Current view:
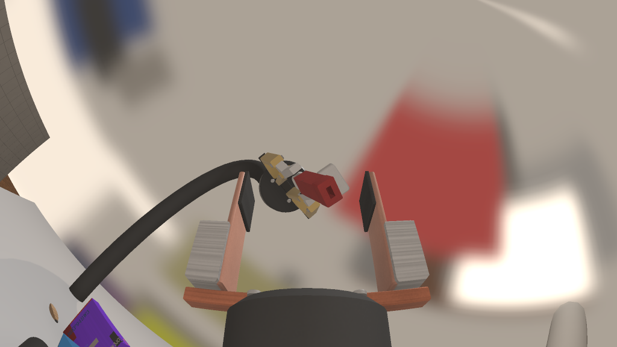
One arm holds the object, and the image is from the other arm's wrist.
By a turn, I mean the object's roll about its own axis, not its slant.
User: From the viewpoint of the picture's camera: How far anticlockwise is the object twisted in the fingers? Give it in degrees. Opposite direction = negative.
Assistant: -9.6
